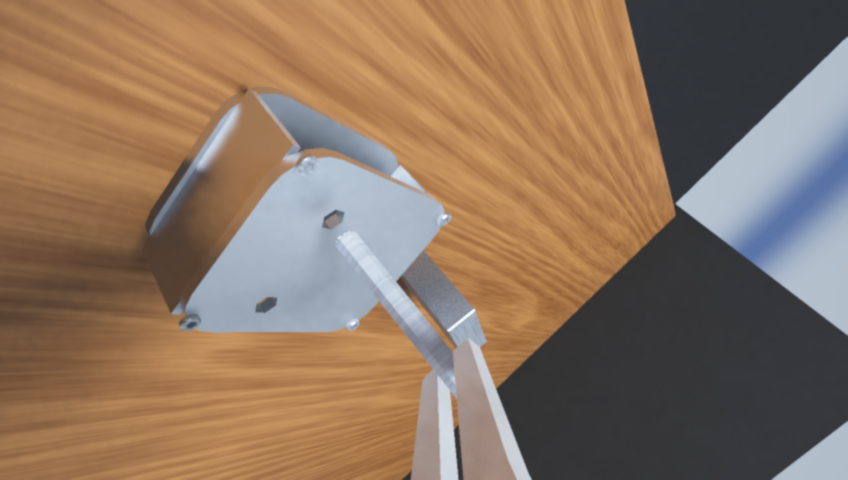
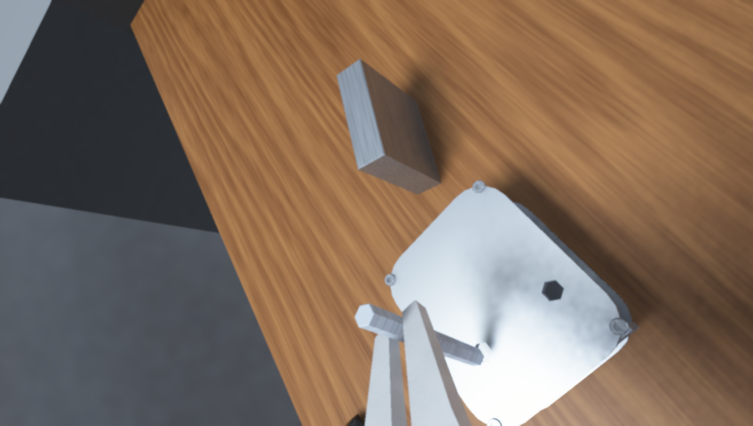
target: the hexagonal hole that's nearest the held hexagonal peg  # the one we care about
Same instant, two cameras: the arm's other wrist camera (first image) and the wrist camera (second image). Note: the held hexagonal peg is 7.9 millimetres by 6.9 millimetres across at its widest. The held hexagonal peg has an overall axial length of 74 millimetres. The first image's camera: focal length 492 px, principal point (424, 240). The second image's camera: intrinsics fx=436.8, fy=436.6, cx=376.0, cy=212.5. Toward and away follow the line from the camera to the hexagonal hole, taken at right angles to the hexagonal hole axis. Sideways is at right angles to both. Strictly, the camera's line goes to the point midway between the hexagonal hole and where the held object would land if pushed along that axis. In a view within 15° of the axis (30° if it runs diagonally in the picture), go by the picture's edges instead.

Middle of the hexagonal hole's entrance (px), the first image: (333, 219)
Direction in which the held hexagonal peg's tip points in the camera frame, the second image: [0.63, 0.40, 0.67]
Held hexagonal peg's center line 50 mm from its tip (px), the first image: (441, 358)
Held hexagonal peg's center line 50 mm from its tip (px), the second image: (408, 331)
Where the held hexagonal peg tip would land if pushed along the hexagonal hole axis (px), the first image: (330, 218)
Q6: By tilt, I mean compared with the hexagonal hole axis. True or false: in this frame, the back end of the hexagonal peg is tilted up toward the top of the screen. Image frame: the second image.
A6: True
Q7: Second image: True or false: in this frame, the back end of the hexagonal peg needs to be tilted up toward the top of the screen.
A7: False
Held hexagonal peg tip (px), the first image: (344, 237)
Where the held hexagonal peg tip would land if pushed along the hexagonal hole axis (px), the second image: (484, 355)
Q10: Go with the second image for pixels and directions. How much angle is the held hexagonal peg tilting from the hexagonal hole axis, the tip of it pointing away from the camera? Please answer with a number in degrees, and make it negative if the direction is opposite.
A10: -2
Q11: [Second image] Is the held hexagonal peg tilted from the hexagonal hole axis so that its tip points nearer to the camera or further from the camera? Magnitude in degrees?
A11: Nearer, 2 degrees
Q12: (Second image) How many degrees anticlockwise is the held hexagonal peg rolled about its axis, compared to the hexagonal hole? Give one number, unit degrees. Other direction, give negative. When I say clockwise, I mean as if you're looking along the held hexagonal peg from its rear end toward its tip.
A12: -1
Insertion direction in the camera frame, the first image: [-0.58, -0.66, 0.48]
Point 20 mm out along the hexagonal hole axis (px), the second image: (463, 356)
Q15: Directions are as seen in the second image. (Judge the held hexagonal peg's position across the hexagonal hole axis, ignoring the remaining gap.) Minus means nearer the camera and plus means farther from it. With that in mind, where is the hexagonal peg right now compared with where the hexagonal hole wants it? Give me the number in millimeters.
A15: -0.7 mm
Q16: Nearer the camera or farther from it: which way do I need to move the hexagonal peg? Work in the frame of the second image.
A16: Farther from it.
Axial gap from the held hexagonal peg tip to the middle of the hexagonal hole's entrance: 9.5 mm
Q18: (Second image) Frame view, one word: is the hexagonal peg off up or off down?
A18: down
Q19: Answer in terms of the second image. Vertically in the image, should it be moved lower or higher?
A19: Higher
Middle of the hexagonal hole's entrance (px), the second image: (482, 352)
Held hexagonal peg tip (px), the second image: (476, 357)
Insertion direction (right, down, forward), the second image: [0.57, 0.18, 0.80]
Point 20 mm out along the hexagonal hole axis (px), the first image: (363, 259)
